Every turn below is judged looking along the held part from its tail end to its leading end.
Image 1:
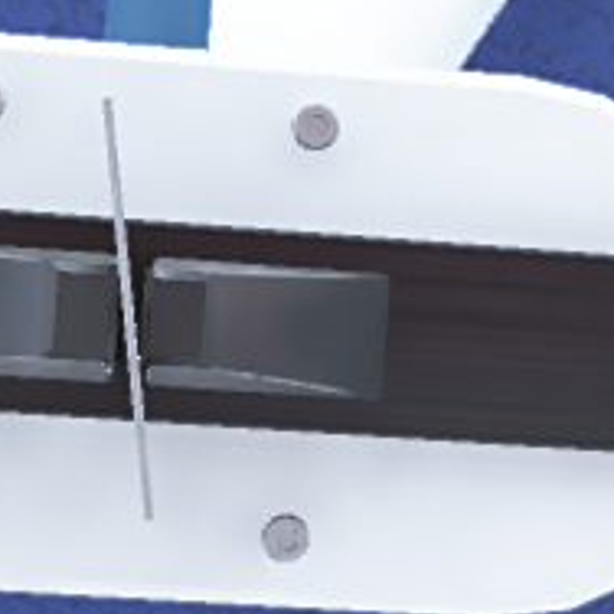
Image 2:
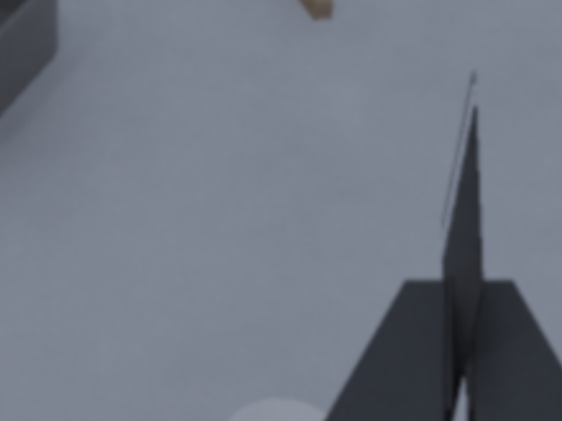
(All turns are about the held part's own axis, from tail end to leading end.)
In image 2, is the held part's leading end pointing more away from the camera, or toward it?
Away
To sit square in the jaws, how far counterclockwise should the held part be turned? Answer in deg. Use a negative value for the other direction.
10.0
